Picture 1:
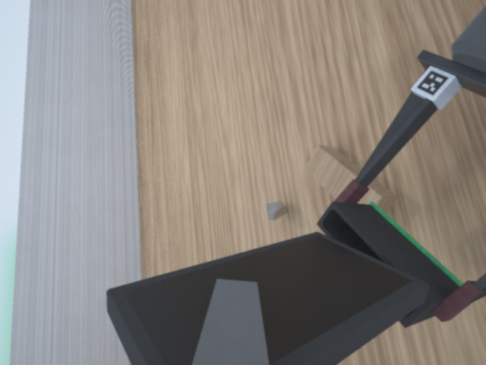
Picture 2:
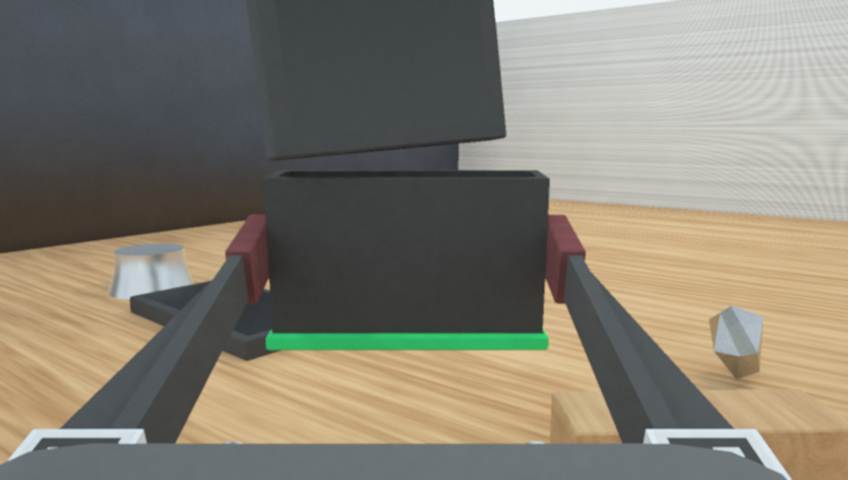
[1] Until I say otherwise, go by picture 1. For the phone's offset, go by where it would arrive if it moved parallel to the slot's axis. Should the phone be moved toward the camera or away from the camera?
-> away from the camera
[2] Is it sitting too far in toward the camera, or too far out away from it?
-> Too far in toward the camera
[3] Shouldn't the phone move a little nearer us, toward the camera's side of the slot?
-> No
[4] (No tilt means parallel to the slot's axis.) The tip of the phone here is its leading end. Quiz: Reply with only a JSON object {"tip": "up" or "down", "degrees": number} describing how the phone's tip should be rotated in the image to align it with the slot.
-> {"tip": "down", "degrees": 9}
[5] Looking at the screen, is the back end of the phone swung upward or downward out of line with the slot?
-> downward
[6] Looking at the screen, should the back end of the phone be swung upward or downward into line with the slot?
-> upward
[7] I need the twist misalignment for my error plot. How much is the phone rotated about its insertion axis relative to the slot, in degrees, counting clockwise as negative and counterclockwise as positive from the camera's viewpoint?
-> 23°
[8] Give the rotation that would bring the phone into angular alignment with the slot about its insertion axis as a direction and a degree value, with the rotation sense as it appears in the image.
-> clockwise 23 deg
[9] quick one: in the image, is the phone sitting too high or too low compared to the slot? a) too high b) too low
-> b
